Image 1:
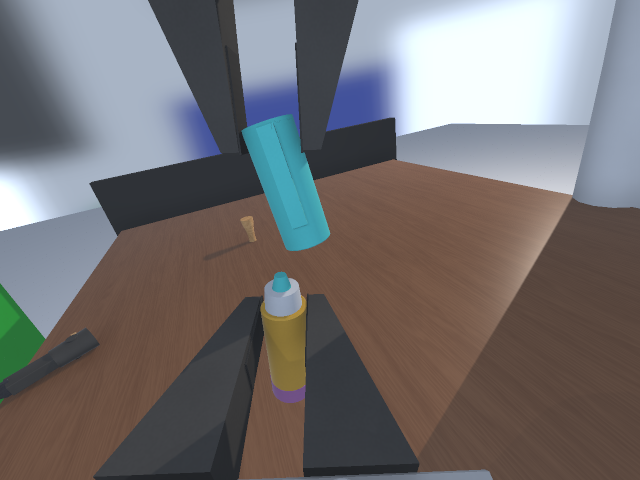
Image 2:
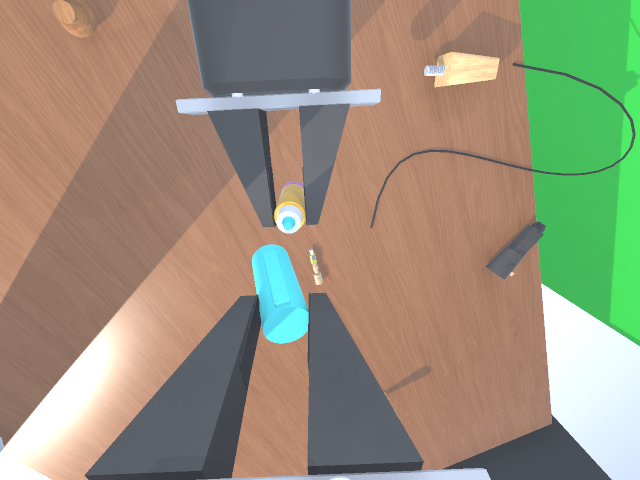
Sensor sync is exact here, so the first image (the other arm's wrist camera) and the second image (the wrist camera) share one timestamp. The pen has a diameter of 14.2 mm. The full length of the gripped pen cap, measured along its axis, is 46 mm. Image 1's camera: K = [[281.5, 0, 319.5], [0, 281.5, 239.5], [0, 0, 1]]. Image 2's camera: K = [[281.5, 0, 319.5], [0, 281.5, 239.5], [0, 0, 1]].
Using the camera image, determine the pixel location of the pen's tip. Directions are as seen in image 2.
(287, 226)

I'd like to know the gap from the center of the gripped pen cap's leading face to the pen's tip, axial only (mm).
6

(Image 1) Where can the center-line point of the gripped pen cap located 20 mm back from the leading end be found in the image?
(291, 193)

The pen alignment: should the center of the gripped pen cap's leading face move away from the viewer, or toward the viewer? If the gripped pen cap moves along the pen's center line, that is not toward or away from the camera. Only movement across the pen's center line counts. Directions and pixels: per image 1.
toward

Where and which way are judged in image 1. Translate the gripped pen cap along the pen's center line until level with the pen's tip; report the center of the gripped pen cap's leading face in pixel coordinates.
(308, 253)

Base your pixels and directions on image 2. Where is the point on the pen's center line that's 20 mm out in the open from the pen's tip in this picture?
(284, 244)

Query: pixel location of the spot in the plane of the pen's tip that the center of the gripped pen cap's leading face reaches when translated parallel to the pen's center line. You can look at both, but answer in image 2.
(271, 254)

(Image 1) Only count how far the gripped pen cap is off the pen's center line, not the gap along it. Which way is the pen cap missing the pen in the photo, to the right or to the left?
It's missing it to the right.

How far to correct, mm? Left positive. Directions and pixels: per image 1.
12 mm

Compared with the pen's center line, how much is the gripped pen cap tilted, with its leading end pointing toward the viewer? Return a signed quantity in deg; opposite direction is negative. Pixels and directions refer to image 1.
+7

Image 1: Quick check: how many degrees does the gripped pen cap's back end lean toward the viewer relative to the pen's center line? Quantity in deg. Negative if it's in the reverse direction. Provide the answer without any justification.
-7

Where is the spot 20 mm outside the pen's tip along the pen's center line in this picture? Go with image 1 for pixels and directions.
(274, 223)

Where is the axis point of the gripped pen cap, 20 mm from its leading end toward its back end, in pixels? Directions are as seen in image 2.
(276, 283)

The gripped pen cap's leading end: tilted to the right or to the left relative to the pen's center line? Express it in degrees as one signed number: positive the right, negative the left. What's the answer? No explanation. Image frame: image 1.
+15

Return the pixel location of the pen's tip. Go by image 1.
(280, 274)

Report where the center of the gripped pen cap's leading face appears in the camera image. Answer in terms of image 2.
(270, 259)

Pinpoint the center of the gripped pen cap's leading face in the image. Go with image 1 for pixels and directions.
(308, 240)

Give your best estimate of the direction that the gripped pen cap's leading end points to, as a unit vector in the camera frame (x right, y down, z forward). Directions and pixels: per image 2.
[-0.29, -0.49, 0.82]
